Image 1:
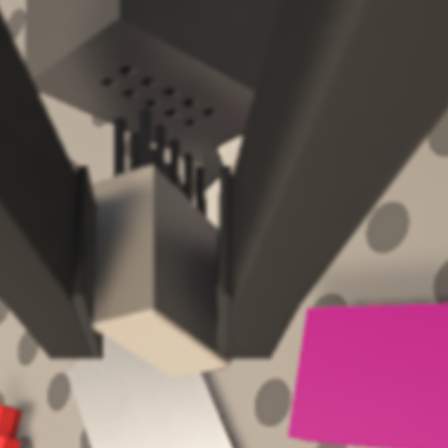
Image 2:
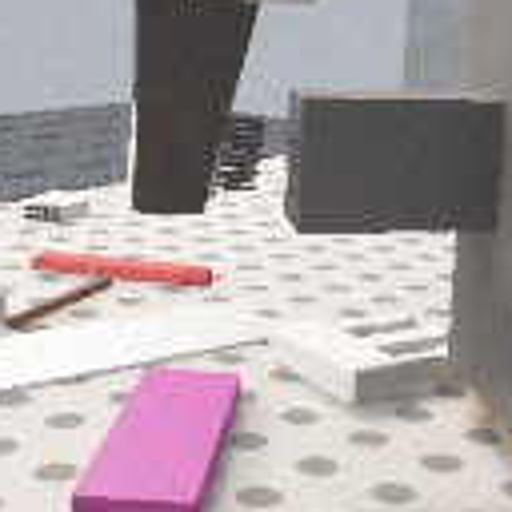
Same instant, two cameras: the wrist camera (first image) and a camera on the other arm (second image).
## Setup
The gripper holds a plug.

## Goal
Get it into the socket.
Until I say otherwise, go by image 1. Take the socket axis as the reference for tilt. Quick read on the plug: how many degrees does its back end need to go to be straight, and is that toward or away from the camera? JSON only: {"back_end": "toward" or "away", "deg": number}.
{"back_end": "away", "deg": 4}
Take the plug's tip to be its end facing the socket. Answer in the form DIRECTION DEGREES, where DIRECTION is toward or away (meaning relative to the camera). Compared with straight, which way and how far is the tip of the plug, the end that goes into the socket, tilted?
away 4
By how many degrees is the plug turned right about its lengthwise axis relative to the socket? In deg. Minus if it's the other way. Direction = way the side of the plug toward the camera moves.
19
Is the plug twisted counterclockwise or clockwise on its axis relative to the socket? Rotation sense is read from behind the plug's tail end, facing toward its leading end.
clockwise
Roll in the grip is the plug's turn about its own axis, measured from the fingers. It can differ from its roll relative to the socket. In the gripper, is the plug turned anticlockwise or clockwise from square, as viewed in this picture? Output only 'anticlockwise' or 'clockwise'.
anticlockwise
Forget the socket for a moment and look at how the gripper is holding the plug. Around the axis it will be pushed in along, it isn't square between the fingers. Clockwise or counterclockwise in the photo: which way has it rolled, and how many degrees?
counterclockwise, 27 degrees
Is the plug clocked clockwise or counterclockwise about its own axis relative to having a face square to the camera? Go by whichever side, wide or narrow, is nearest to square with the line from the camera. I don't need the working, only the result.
counterclockwise
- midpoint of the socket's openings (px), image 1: [160, 98]
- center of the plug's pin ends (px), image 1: [161, 145]
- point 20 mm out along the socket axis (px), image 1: [162, 246]
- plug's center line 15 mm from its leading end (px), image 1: [162, 255]
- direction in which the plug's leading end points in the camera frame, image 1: [-0.02, -0.95, 0.30]
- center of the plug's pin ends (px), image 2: [259, 154]
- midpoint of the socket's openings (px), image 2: [293, 159]
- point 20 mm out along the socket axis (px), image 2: [199, 158]
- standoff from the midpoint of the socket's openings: 7.5 mm
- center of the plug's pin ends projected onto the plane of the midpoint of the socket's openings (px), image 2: [294, 155]
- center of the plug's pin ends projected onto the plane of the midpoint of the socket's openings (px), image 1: [161, 90]
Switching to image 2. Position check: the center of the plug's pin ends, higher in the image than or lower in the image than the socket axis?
higher
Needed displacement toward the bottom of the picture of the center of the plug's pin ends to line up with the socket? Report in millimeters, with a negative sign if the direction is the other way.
0.9
